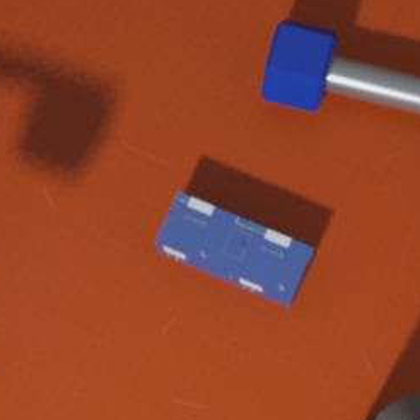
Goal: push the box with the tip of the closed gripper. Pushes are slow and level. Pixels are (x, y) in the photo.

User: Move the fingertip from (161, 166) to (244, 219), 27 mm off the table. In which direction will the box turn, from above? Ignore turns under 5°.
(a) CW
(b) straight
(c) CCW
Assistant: b
